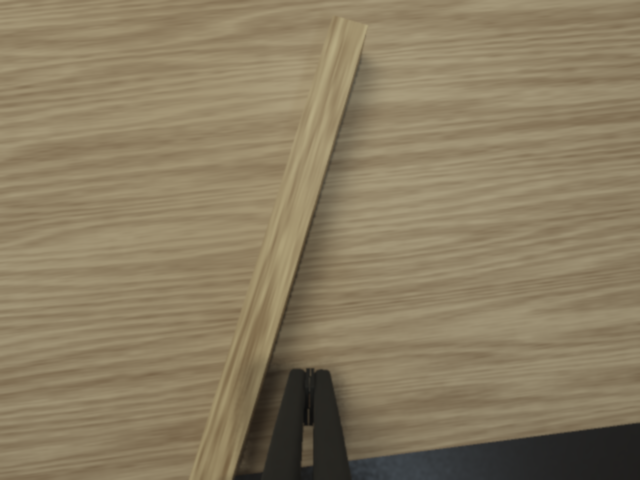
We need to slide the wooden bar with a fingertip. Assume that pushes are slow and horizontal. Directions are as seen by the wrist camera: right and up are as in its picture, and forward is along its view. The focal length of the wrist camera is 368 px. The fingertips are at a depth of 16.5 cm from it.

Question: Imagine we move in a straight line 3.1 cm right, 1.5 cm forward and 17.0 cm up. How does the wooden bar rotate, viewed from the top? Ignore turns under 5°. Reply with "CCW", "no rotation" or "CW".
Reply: no rotation

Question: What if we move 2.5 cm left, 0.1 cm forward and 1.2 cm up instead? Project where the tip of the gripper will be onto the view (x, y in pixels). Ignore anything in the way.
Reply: [254, 358]
